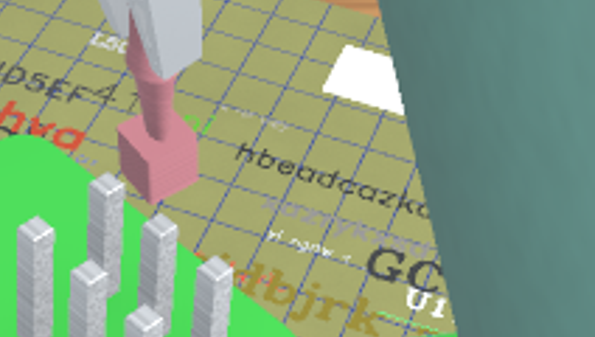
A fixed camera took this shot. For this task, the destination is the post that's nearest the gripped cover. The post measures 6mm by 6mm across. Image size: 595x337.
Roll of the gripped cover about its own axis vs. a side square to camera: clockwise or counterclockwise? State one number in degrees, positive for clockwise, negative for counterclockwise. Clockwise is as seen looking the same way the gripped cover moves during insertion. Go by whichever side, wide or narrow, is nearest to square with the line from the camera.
-30
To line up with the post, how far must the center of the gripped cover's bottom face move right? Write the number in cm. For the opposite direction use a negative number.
0.1
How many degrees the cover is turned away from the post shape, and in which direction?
10° clockwise
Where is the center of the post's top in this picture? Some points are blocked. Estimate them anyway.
(160, 224)
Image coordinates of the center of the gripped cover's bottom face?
(159, 175)
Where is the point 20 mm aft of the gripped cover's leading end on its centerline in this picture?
(155, 114)
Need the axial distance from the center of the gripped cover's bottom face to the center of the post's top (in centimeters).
1.7
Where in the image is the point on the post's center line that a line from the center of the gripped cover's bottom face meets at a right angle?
(163, 172)
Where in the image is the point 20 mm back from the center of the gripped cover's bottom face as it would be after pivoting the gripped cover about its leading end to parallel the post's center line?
(163, 109)
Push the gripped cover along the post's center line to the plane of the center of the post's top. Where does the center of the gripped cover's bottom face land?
(156, 227)
